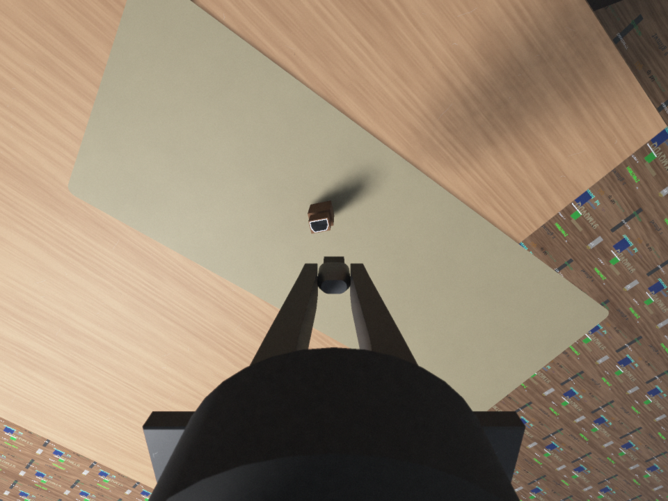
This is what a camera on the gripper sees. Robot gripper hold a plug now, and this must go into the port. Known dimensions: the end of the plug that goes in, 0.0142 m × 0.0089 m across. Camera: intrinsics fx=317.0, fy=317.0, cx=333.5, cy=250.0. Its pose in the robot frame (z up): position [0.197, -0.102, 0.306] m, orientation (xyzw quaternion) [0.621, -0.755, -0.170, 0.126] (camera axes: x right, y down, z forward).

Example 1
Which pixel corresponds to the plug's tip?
(334, 262)
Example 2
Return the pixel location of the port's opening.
(319, 225)
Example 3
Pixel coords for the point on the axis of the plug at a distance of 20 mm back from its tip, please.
(334, 273)
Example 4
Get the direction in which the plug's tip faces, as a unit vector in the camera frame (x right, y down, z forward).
[0.00, -0.33, 0.94]
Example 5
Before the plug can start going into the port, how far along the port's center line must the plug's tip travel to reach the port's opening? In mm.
58.3 mm
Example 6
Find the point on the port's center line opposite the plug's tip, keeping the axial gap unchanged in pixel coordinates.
(314, 254)
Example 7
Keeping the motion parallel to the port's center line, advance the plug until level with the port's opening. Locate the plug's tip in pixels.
(335, 232)
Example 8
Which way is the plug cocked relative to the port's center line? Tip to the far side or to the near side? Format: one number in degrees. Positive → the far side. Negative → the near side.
+5
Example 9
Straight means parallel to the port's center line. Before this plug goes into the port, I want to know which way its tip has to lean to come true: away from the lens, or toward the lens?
Toward the lens
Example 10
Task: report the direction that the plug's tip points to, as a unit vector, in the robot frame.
[-0.09, 0.04, -1.00]
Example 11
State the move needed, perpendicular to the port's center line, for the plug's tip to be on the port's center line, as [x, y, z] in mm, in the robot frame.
[8.6, 12.4, 0.0]
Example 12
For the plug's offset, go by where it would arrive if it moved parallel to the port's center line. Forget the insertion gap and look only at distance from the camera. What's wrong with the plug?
Too far from the camera.
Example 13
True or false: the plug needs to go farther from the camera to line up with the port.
False
